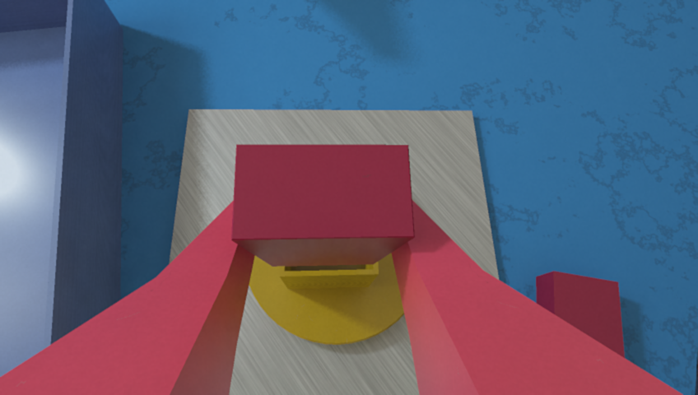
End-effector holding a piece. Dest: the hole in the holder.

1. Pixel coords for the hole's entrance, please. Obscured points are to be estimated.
(329, 244)
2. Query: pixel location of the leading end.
(323, 237)
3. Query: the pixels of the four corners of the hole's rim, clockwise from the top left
(285, 221), (371, 220), (373, 269), (284, 271)
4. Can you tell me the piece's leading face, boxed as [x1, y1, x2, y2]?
[272, 210, 373, 266]
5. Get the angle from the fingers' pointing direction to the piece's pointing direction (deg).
44°
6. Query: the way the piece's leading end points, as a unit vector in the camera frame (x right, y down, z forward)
[-0.07, 0.26, 0.96]
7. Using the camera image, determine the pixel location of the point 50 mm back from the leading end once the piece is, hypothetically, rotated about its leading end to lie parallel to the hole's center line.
(322, 185)
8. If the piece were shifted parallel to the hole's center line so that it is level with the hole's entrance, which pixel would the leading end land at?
(323, 256)
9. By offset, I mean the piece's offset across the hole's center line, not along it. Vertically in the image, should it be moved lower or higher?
Higher
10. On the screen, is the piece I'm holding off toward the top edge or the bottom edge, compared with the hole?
bottom
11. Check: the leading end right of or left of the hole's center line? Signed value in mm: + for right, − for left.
-2
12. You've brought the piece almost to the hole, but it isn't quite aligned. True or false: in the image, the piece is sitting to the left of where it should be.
True
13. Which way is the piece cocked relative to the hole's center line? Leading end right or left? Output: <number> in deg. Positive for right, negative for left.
-1
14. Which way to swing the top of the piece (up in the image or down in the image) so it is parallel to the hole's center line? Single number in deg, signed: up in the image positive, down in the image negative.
6
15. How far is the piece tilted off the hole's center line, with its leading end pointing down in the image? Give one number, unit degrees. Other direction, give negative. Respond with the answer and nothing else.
-6
